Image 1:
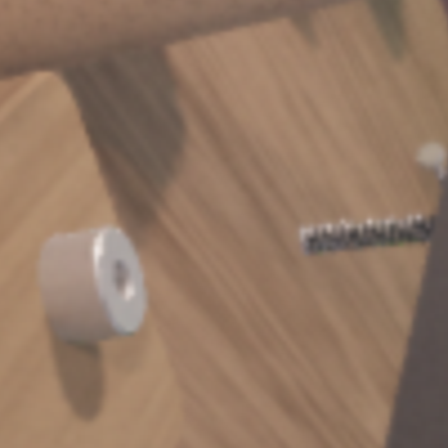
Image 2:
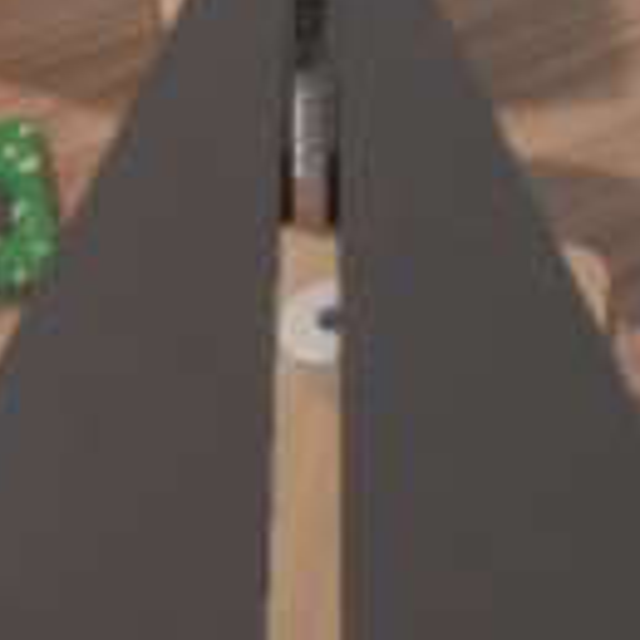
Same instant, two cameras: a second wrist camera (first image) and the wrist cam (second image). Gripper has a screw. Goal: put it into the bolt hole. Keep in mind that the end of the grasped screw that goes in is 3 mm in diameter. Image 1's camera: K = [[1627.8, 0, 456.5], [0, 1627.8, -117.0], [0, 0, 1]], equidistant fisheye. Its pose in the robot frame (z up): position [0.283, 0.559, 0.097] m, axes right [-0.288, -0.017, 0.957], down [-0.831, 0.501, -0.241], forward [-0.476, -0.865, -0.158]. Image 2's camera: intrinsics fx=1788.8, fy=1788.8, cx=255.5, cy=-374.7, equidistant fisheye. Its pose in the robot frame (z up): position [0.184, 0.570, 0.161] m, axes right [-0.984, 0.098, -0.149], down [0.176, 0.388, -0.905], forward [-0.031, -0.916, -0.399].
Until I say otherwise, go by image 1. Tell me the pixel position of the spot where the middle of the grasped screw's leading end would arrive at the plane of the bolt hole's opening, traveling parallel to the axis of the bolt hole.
[124, 275]
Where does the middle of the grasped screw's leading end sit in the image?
[302, 241]
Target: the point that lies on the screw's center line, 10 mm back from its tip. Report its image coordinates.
[402, 231]
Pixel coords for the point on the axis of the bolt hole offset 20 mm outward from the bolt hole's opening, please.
[306, 245]
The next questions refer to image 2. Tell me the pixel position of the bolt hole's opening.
[335, 317]
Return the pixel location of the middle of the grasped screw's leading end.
[309, 171]
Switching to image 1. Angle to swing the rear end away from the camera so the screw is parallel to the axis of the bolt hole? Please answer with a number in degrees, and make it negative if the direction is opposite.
-5
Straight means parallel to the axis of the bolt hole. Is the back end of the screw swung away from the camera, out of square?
Yes
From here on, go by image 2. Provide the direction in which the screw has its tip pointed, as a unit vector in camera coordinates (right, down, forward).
[0.01, 0.92, 0.39]
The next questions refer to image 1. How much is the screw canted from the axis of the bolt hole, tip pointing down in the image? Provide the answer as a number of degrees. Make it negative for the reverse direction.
-6
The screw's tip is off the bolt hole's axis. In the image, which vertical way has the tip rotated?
Up
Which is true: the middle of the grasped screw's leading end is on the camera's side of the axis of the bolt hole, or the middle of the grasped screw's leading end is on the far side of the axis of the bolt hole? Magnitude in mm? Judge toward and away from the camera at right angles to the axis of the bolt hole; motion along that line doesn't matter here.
0.7 mm to the far side
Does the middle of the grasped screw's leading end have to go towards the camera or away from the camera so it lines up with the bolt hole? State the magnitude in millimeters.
0.7 mm towards
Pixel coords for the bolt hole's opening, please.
[122, 280]
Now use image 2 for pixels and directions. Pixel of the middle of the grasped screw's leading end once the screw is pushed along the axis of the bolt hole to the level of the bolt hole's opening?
[335, 311]
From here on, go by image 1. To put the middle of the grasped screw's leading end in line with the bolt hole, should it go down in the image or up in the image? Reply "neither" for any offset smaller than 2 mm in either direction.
neither
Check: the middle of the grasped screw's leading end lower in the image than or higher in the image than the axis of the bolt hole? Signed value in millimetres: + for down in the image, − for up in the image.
-0.5
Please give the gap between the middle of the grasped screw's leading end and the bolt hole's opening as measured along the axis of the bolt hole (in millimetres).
19.5
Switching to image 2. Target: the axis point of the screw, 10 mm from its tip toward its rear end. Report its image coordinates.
[310, 88]
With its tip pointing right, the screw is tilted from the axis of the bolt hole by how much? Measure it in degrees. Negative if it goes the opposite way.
-8
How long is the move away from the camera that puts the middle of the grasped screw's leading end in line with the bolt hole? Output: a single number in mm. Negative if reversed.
-0.8
